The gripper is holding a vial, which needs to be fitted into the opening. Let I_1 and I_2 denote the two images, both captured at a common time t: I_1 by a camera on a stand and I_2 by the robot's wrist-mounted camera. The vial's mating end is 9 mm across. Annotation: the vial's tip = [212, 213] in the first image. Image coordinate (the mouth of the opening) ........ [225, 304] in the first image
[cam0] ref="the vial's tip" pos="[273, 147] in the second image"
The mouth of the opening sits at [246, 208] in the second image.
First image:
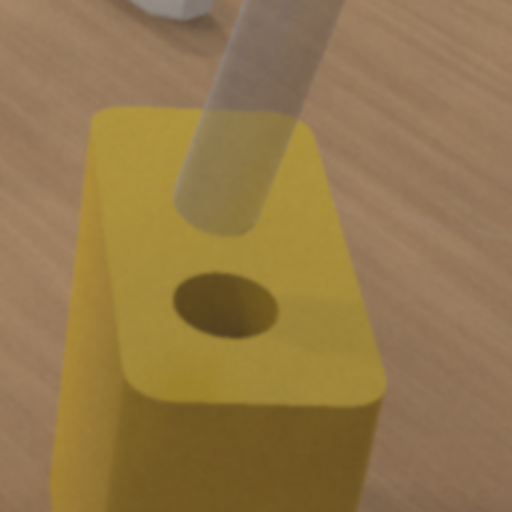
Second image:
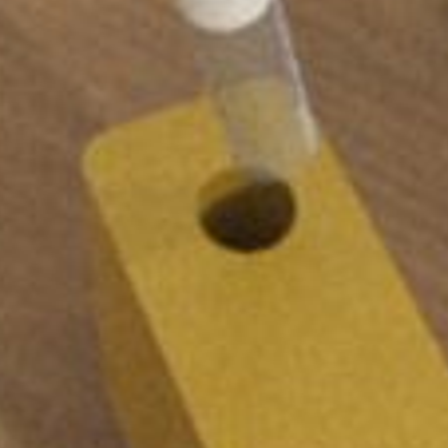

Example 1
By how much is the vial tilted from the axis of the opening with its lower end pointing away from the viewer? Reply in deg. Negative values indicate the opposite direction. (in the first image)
-4
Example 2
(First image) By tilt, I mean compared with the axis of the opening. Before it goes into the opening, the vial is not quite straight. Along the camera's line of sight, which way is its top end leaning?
Away from the camera
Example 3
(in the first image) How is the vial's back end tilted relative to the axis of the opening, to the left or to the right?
right
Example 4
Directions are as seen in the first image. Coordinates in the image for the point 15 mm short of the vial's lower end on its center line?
[259, 90]
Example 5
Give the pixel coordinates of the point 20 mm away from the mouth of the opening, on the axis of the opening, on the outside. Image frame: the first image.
[252, 146]
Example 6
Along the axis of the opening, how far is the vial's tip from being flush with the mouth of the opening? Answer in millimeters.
11.3 mm
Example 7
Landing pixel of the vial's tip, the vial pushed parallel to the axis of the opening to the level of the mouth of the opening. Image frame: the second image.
[271, 203]
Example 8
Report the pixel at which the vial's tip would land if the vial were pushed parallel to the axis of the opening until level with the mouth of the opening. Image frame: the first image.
[198, 301]
